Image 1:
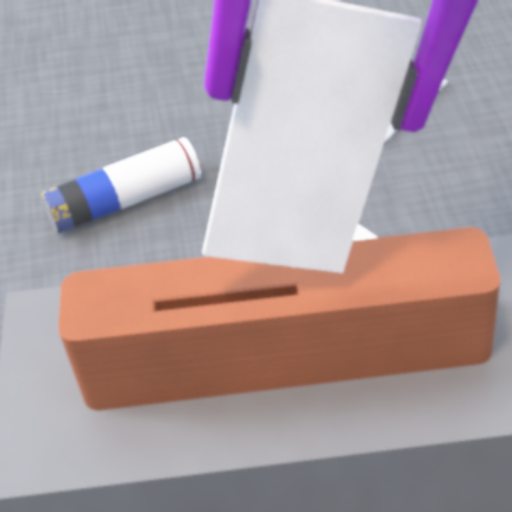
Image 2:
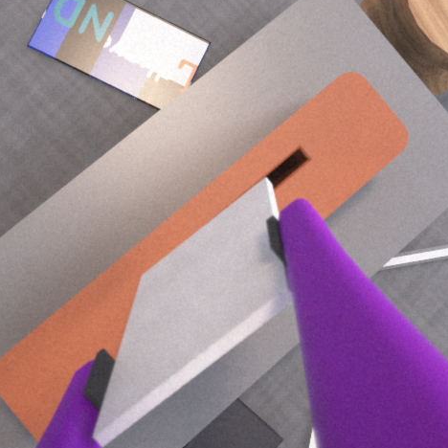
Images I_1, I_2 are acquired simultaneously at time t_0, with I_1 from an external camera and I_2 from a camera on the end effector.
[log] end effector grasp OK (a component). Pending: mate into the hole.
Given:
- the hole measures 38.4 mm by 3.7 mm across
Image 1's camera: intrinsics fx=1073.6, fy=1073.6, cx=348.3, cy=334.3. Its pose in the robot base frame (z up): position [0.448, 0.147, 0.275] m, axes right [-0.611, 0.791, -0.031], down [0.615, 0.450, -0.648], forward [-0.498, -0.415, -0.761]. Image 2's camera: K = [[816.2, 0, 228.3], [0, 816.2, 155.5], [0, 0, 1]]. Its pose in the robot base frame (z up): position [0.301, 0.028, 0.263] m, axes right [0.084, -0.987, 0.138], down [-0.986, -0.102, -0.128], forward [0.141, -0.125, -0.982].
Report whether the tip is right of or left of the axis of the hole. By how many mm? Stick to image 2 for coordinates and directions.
Left, 12 mm
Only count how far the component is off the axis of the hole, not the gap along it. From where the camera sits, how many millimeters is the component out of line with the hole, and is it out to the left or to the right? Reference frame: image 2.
12 mm, to the left
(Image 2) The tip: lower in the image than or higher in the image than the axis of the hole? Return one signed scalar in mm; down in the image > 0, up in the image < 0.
+7
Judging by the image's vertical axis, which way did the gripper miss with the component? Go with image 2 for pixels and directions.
Down
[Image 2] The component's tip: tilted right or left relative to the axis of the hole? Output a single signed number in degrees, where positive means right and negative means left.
+7
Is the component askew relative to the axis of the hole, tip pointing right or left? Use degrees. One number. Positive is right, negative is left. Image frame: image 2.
+7
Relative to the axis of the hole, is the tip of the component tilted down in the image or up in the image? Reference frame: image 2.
Up
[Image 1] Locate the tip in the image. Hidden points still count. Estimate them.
(273, 262)
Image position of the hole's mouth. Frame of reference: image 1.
(226, 296)
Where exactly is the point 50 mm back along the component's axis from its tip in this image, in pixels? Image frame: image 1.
(320, 88)
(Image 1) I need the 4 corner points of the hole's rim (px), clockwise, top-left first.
(154, 300), (296, 283), (298, 293), (154, 310)
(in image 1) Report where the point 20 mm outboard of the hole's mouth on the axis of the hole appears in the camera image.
(217, 243)
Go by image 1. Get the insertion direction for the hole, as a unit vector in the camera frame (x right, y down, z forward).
[0.03, 0.65, 0.76]
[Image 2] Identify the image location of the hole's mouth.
(247, 201)
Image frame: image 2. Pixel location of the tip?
(206, 229)
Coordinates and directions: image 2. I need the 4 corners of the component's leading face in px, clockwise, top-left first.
(142, 274), (265, 176), (271, 183), (148, 281)
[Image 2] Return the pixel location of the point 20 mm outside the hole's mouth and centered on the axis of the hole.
(261, 195)
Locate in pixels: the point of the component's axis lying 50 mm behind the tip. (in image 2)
(198, 314)
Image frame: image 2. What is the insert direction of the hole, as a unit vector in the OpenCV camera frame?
[-0.14, 0.13, 0.98]
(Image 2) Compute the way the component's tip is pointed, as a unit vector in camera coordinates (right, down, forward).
[0.00, -0.20, 0.98]
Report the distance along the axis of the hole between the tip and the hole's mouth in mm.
13 mm
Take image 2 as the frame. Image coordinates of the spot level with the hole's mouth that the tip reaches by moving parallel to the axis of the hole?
(200, 231)
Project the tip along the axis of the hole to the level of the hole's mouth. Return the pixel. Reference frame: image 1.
(277, 295)
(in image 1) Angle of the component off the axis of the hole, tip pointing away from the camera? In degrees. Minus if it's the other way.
-9
